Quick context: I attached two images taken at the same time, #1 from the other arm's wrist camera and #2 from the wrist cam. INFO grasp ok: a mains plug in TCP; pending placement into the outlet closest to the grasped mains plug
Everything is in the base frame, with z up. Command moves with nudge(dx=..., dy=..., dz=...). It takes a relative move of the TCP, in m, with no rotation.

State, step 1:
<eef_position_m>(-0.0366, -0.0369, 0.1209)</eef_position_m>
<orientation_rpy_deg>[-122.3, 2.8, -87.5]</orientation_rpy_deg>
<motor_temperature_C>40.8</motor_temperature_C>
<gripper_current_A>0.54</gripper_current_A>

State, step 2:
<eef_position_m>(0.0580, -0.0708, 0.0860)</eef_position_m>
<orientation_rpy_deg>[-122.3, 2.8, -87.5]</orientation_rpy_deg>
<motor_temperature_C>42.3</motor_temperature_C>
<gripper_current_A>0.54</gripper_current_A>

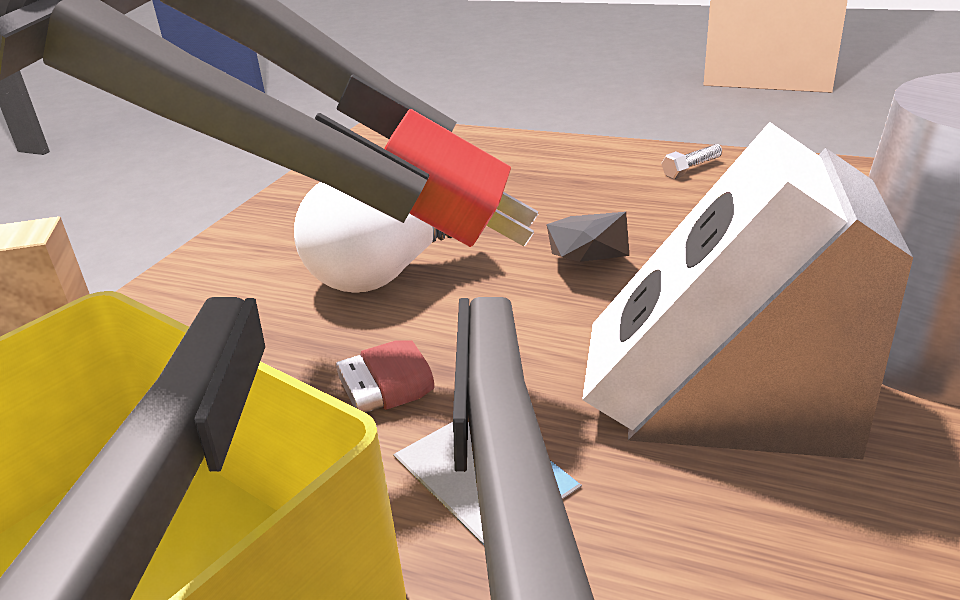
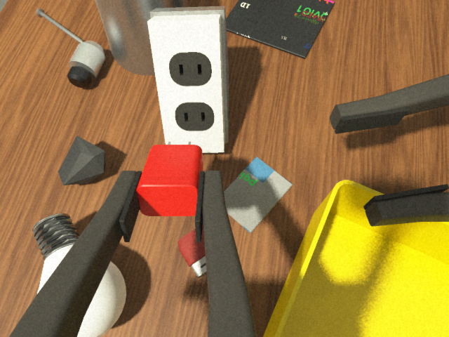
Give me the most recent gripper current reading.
0.54 A
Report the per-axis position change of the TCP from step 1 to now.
(0.0946, -0.0339, -0.0349)
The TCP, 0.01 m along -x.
nudge(dx=-0.0100, dy=0.0000, dz=0.0000)
